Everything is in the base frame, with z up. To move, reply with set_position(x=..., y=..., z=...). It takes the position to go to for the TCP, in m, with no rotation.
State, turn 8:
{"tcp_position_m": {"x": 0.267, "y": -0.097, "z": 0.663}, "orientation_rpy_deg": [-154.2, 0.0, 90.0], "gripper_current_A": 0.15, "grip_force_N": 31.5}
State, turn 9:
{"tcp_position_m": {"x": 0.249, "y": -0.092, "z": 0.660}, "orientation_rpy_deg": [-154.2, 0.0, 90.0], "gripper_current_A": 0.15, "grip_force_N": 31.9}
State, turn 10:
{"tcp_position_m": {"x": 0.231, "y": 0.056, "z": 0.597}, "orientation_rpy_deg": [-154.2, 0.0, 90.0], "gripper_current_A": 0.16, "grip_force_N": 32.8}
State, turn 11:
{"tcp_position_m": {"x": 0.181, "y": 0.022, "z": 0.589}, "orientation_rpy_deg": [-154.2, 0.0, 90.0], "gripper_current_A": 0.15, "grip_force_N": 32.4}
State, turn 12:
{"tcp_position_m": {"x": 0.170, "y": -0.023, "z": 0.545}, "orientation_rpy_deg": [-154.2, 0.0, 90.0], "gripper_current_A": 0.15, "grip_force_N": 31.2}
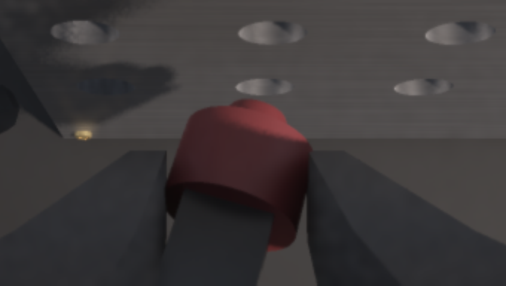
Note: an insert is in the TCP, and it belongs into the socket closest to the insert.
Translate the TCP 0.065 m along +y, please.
set_position(x=0.170, y=0.042, z=0.545)
